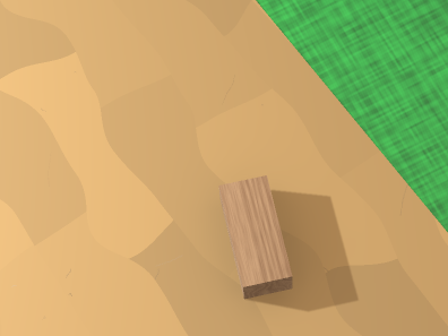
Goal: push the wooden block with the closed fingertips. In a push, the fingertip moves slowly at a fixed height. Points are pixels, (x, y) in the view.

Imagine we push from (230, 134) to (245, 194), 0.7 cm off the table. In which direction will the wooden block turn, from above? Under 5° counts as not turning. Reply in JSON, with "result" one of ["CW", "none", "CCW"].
{"result": "none"}
